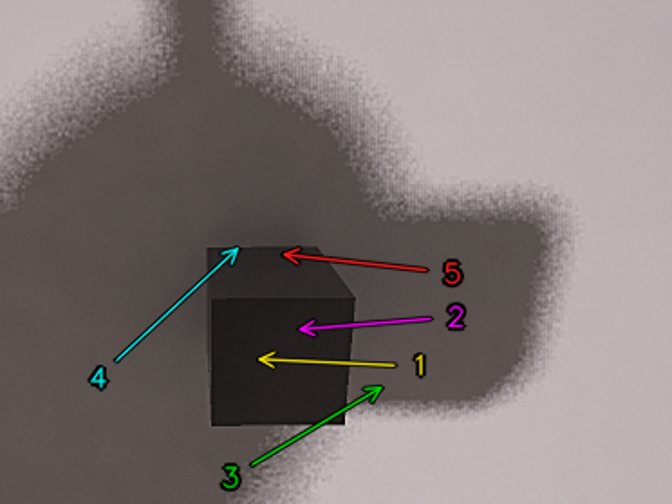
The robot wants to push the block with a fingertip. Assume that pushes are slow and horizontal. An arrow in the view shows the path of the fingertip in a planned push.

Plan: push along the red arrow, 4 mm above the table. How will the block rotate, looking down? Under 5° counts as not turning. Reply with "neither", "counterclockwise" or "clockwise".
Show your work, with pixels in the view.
The push goes from (426, 270) to (284, 254).
In the view, it goes mostly left.
The center of mass is at (269, 327). Projected to the push's height, it's at (262, 304).
The push's line passes above the center of mass.
Pushing left, above the center of mass, turns it counterclockwise.
Answer: counterclockwise
